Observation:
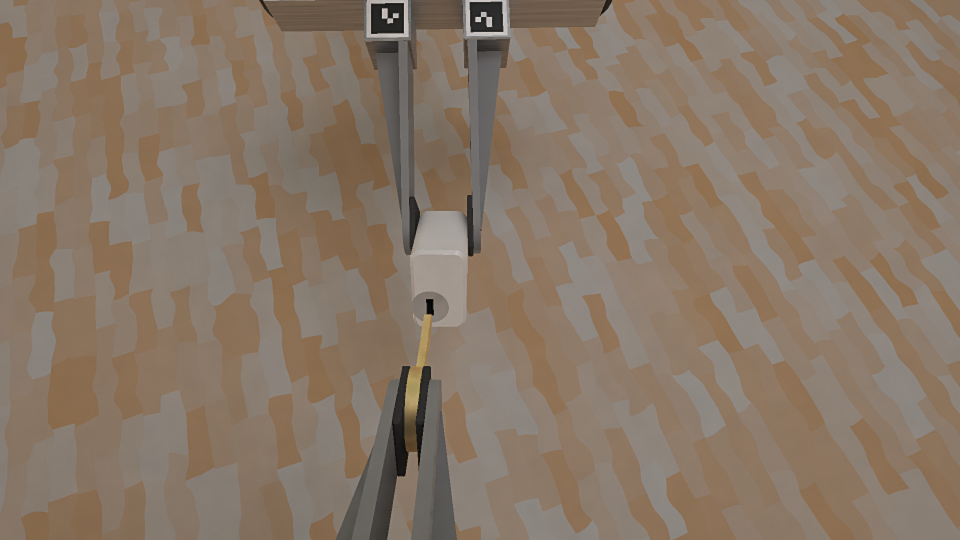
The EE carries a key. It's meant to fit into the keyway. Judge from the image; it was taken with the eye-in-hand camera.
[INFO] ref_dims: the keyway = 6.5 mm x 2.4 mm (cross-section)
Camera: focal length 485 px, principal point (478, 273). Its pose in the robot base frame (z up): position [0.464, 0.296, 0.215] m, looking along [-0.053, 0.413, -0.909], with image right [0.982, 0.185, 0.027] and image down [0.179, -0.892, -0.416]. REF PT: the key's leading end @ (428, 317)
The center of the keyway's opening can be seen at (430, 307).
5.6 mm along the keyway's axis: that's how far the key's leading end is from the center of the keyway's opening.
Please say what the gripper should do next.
It's lined up and straight, so guide it straight in.

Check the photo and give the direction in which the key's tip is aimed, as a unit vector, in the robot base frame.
[-0.15, 0.80, -0.58]

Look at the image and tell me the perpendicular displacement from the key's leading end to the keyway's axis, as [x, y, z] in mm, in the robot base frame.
[0.0, 0.0, 0.0]

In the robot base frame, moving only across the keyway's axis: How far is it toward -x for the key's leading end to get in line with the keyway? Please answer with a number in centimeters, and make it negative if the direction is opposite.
0.0

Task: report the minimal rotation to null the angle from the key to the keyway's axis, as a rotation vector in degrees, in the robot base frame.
[0, 0, 0]

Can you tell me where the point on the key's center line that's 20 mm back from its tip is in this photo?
(422, 358)

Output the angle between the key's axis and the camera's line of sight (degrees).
36

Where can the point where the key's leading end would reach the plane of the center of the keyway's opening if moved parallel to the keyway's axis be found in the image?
(430, 307)

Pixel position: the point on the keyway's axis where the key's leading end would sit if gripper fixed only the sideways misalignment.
(428, 317)

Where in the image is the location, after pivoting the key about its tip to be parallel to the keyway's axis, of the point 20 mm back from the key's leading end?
(422, 358)
